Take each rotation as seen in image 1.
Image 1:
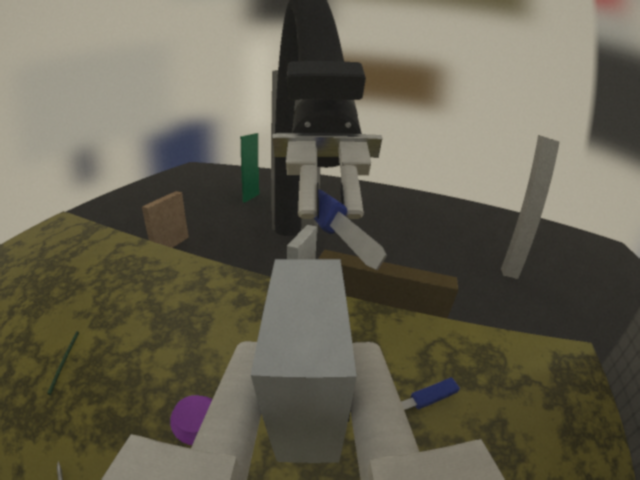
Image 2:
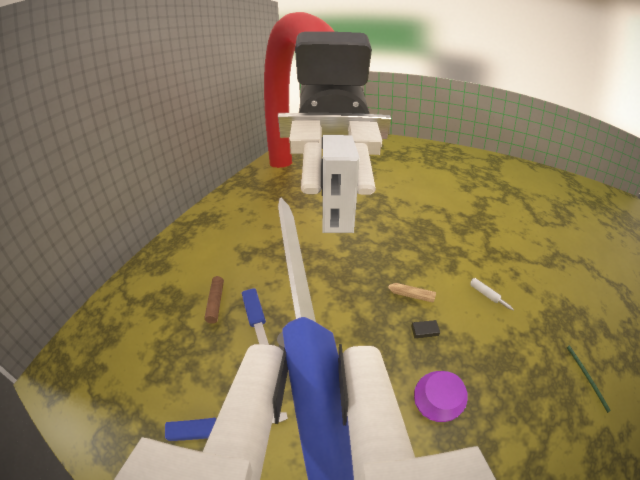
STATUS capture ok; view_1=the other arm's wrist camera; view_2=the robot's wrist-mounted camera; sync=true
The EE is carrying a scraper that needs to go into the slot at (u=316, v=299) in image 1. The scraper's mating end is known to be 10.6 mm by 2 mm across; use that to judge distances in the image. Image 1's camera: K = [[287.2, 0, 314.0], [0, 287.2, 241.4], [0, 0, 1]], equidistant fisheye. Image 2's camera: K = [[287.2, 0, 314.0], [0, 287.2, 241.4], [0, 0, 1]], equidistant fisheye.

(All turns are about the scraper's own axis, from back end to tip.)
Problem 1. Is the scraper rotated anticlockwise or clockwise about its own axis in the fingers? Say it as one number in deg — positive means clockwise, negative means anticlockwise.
31
